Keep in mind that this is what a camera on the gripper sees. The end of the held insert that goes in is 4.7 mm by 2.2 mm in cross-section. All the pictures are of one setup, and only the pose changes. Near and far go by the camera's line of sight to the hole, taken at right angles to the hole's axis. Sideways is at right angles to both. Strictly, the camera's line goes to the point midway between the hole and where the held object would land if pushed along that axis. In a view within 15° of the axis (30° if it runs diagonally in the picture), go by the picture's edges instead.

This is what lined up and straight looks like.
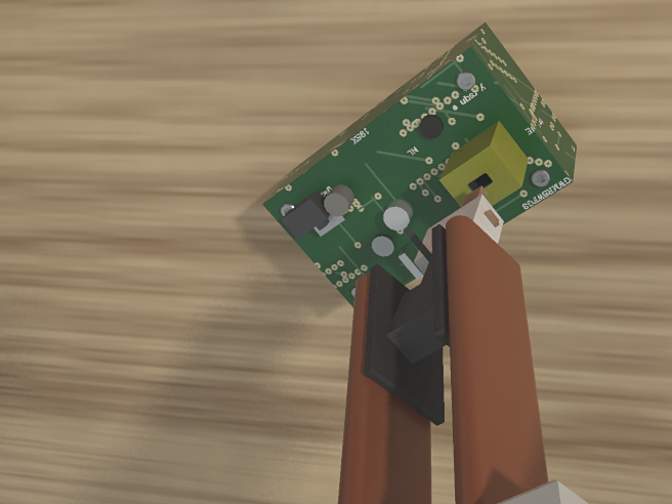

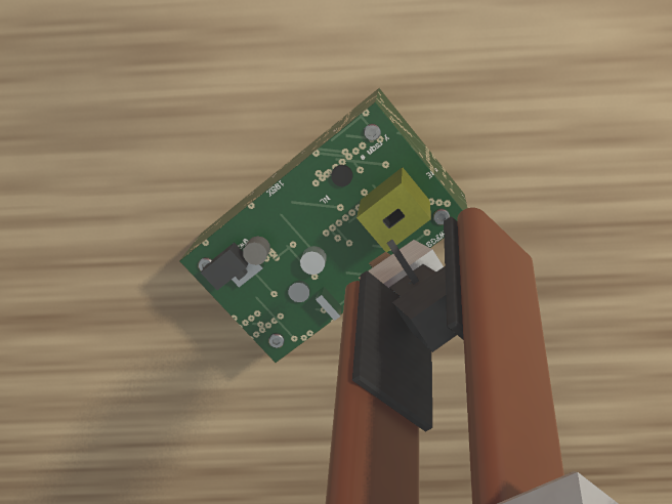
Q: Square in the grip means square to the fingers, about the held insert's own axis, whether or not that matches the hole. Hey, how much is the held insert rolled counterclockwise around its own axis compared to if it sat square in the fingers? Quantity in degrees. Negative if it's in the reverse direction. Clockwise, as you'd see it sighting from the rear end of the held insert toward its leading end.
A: -7.9

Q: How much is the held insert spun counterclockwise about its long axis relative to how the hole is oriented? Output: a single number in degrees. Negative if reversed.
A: -7.5

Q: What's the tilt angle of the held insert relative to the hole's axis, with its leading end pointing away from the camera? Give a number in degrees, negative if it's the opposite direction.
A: +12.6

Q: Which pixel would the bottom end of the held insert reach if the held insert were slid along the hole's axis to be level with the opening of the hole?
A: (383, 229)

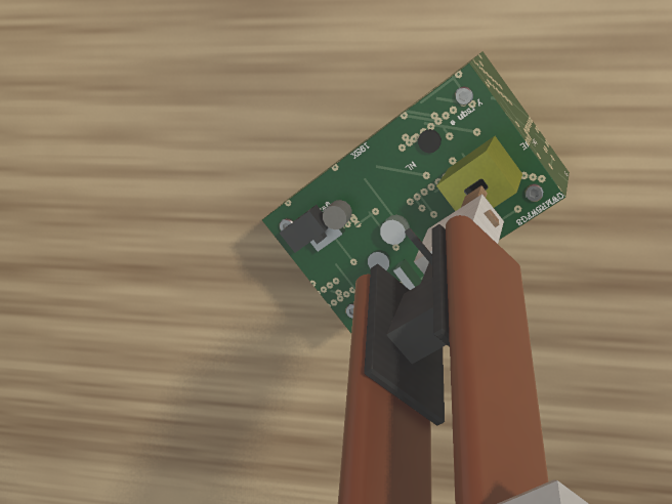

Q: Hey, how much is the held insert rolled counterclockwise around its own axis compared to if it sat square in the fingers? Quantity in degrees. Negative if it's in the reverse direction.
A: 0.0

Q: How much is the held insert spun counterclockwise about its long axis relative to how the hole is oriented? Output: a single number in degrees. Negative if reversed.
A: 0.0

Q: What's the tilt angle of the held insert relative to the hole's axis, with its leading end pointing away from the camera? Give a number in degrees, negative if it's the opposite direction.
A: -7.4

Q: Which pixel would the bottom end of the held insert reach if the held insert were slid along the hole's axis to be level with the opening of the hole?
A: (482, 181)

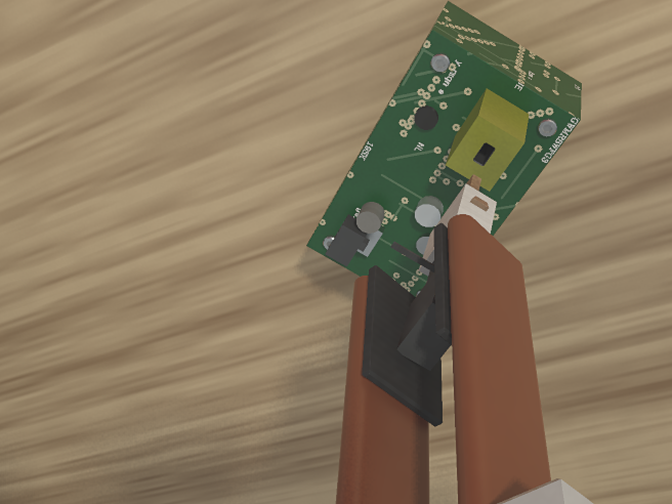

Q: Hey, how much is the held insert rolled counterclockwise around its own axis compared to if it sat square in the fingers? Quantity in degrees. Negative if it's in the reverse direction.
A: +20.3

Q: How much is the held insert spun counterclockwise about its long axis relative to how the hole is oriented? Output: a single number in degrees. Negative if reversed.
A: -0.5

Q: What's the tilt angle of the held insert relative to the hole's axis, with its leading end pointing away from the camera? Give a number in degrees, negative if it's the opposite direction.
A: 0.0

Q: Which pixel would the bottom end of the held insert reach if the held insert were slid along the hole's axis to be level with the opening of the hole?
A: (476, 166)

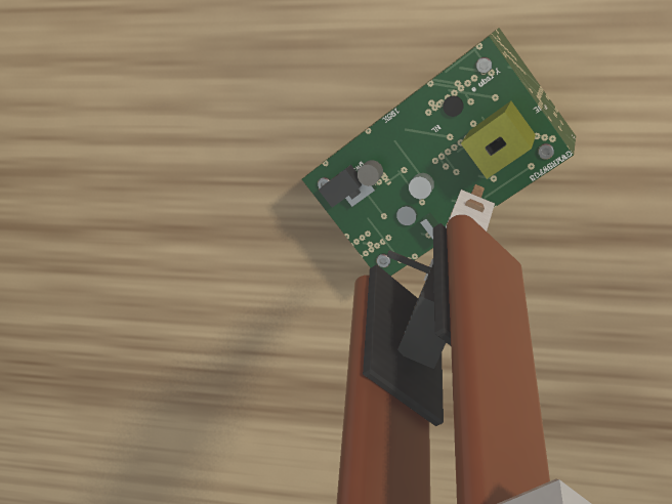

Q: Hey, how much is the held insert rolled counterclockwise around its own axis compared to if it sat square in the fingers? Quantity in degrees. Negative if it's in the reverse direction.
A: +31.2

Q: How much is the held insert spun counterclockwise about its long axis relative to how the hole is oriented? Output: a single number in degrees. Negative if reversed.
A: +31.2

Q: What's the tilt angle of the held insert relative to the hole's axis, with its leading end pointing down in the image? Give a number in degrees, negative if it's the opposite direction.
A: -7.6

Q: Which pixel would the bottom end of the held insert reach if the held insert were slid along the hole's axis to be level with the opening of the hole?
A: (497, 149)

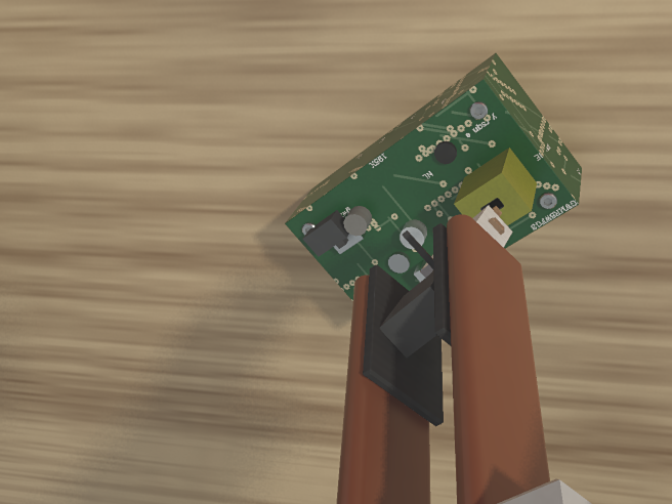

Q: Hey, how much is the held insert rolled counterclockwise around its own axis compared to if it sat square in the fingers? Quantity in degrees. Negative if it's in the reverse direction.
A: +7.2

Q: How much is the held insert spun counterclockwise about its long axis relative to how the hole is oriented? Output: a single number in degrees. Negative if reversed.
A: +7.2

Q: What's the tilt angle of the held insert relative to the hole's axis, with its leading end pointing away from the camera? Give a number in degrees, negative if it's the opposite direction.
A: +5.2

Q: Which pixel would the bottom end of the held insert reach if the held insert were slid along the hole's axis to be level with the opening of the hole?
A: (500, 185)

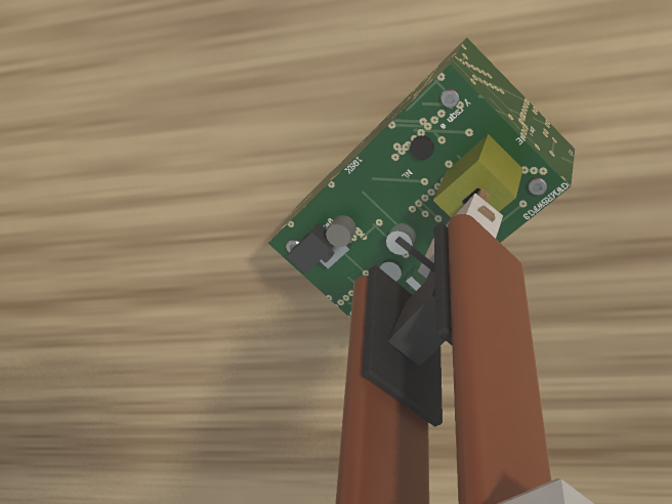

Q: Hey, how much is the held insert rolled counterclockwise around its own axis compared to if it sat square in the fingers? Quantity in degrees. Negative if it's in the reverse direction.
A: +13.9

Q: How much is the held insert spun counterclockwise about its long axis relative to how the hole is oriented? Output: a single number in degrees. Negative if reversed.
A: +6.7

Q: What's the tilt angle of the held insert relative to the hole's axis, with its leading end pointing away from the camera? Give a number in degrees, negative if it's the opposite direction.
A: +0.9

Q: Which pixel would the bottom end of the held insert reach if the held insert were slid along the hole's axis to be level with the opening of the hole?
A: (480, 193)
